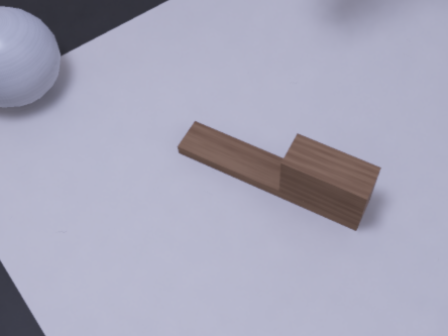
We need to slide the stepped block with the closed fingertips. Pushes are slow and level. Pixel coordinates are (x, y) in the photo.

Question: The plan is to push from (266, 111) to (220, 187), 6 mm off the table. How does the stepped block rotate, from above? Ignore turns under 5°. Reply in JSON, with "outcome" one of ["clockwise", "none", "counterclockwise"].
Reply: {"outcome": "counterclockwise"}
